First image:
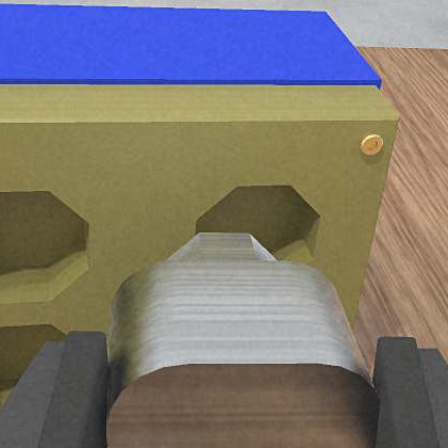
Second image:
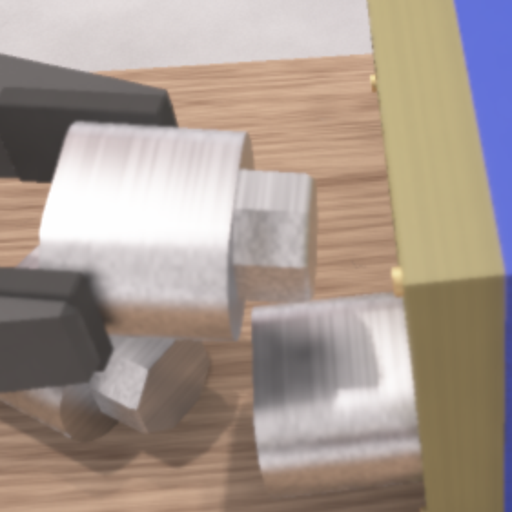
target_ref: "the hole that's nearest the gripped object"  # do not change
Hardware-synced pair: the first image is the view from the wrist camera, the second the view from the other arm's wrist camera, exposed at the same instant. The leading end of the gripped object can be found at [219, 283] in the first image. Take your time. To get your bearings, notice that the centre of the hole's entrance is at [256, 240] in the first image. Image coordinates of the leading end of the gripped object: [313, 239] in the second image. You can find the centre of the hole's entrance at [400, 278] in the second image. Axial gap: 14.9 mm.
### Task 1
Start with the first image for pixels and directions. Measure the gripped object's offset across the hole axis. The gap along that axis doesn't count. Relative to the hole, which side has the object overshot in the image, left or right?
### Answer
Left
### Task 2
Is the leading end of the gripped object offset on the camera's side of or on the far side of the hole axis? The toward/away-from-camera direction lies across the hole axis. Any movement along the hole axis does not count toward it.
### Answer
camera's side
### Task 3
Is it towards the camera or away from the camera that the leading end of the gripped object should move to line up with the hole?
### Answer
away
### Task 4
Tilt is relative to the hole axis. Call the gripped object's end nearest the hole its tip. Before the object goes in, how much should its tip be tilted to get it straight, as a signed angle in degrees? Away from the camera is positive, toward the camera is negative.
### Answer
-8°
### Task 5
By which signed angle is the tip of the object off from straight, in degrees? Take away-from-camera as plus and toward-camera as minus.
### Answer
+8°
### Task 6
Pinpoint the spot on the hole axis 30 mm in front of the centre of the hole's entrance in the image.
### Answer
[294, 333]
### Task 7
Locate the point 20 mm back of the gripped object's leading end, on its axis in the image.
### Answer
[230, 343]
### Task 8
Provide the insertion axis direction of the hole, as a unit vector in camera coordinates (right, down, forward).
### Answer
[-0.22, -0.55, 0.81]
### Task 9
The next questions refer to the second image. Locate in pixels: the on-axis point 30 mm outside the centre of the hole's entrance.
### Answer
[230, 295]
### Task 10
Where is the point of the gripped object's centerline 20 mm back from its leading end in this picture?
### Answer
[200, 233]
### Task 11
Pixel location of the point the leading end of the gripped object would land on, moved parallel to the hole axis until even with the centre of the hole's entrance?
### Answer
[395, 230]
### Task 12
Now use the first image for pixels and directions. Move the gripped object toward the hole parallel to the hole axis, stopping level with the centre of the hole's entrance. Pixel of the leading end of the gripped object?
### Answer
[205, 239]
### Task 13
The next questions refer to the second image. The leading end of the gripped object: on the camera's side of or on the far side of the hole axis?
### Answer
far side
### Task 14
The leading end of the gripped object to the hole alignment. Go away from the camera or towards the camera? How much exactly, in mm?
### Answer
6.9 mm towards
